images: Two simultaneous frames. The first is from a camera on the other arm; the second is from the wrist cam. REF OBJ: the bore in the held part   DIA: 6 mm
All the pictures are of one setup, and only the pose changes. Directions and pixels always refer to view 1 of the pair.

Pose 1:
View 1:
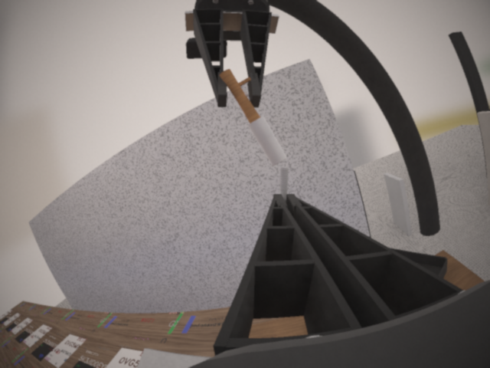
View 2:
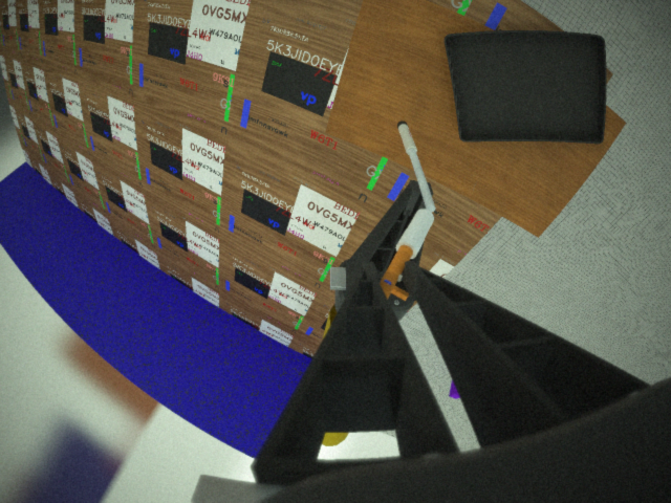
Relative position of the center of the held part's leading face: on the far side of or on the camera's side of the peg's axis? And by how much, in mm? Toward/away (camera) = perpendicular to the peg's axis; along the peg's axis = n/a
3 mm to the camera's side
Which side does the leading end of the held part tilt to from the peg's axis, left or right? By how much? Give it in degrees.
30° right
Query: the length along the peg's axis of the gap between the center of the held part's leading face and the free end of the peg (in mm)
4

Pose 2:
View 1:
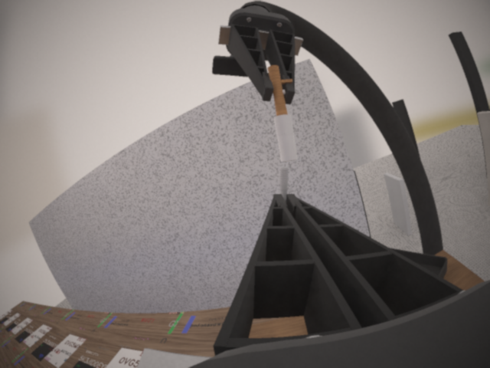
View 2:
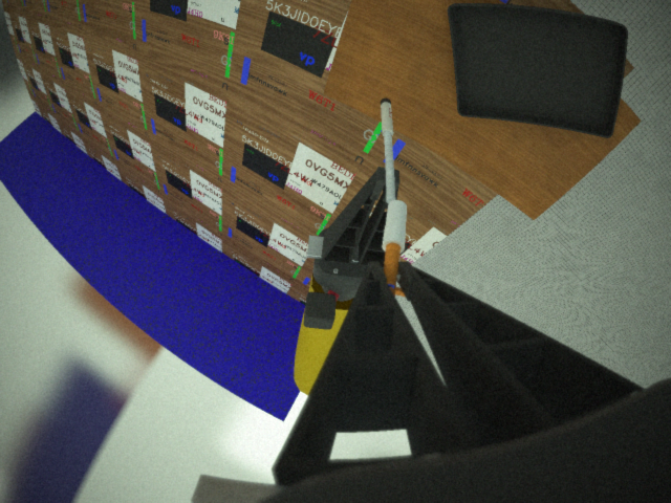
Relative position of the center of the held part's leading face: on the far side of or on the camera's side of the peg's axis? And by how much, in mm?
2 mm to the far side
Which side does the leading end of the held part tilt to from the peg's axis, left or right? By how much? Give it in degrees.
10° right
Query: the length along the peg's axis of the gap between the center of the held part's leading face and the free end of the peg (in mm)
4

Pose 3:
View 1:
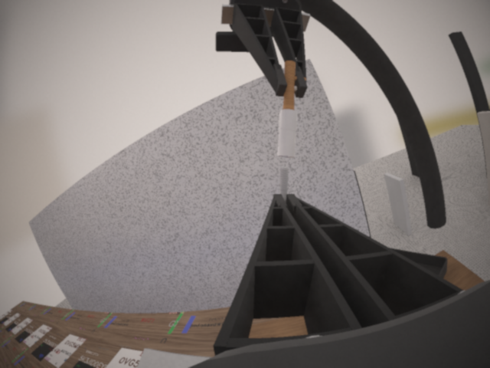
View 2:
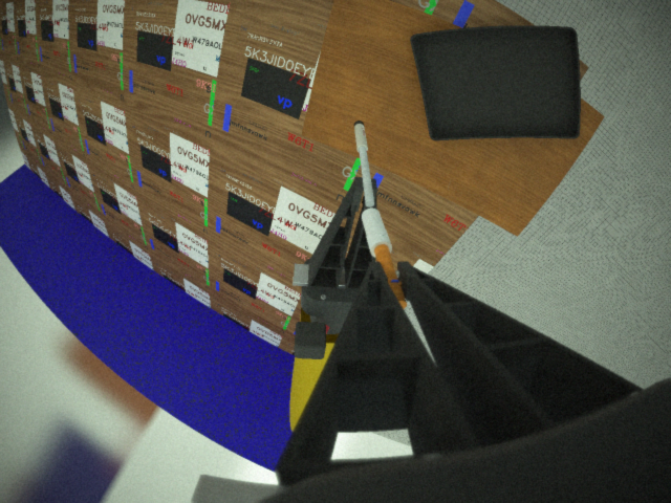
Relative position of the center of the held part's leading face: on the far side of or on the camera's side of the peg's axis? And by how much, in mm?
3 mm to the camera's side
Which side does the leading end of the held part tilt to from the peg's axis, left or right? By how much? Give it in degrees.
2° left
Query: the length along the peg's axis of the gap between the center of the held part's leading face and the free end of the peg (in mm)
7

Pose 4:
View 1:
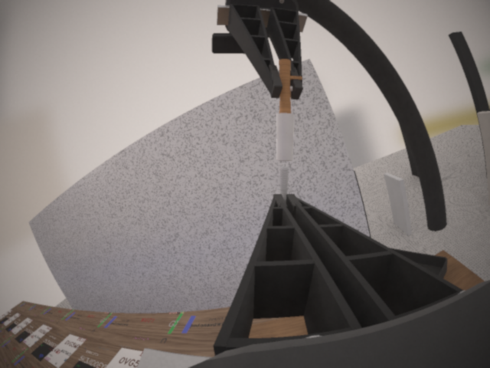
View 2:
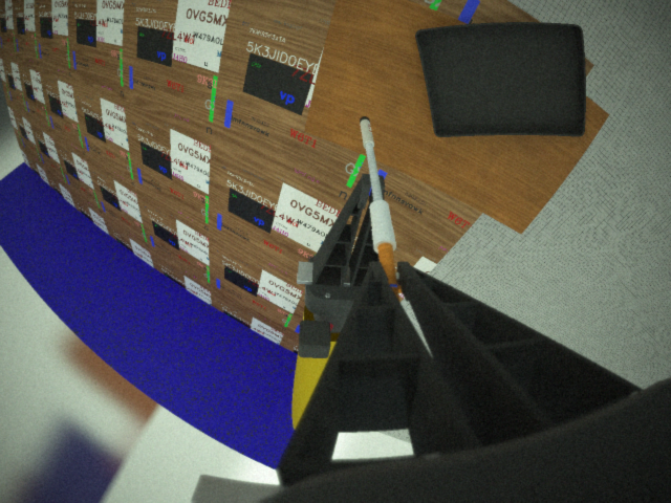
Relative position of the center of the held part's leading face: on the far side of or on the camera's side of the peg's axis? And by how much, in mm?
0 mm
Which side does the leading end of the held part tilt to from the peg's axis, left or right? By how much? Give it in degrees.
0°
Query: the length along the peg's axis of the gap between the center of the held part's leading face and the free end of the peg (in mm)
5
